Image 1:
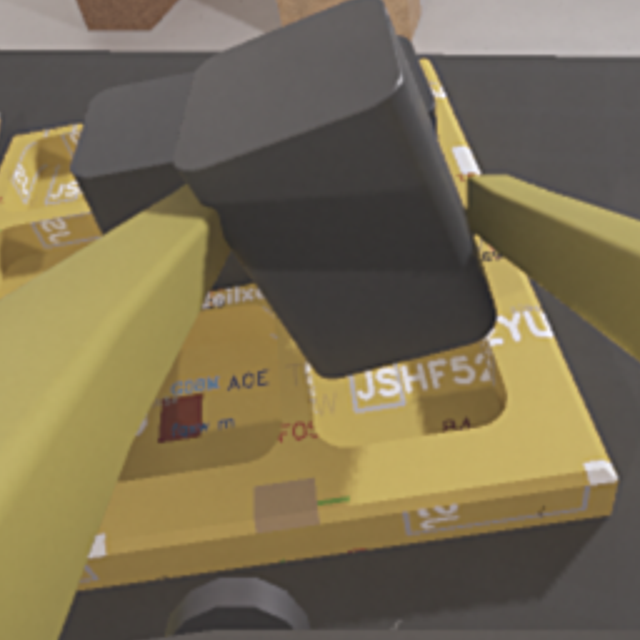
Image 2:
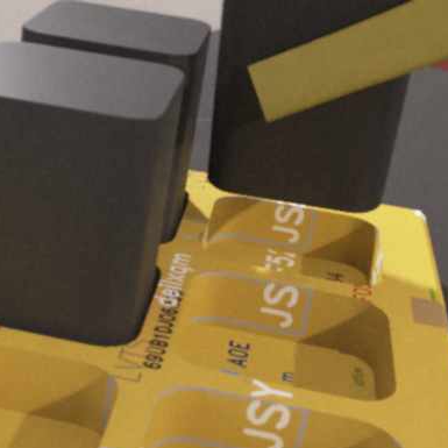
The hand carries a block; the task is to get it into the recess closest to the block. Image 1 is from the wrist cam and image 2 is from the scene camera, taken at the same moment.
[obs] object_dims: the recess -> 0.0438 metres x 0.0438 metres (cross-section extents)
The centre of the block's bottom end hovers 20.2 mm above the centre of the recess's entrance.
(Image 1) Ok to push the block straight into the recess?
Not yet. Swing the block's top 13.7° right and 2.3° to the near side, pivoting on its leading end. Turn it 3.4° counterclockwise, as seen from its top. Shift the block 1.4 mm left and 2.6 mm to the near side. Then push it straight in.

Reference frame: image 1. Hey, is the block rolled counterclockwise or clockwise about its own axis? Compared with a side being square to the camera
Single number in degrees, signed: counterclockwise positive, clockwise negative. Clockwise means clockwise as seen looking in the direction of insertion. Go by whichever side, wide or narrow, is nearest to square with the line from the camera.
-13.8
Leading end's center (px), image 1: (393, 287)
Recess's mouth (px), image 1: (395, 351)
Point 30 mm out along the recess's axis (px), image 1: (383, 267)
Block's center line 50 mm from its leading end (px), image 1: (304, 116)
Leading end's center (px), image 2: (300, 157)
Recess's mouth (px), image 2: (294, 236)
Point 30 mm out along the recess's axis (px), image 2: (319, 123)
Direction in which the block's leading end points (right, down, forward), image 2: [0.00, 0.77, 0.63]
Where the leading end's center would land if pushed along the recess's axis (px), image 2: (284, 232)
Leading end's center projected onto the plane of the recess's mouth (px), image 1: (400, 341)

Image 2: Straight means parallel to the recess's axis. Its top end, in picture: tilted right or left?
left

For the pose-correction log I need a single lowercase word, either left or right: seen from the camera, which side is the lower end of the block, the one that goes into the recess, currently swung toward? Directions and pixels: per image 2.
right

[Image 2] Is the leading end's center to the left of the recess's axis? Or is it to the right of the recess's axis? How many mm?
Left, 2.6 mm

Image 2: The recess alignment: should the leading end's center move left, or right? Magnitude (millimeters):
Right, 2.6 mm

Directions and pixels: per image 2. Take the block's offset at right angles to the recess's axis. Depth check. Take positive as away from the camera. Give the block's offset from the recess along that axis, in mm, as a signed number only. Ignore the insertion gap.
+1.5
